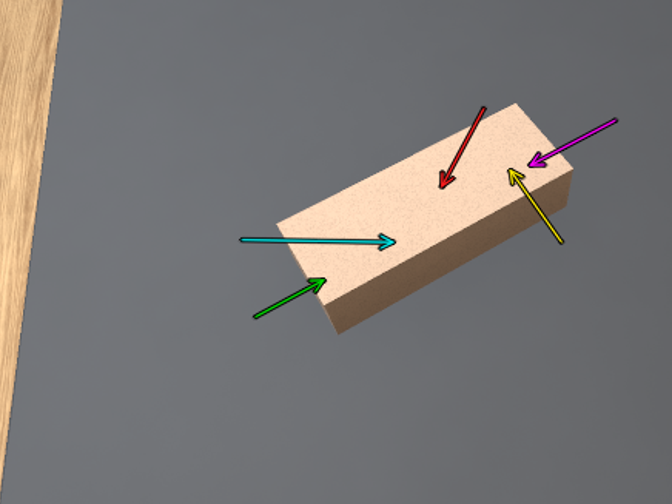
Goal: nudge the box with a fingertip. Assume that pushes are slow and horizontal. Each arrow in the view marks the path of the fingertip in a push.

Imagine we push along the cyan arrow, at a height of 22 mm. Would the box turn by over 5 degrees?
Yes
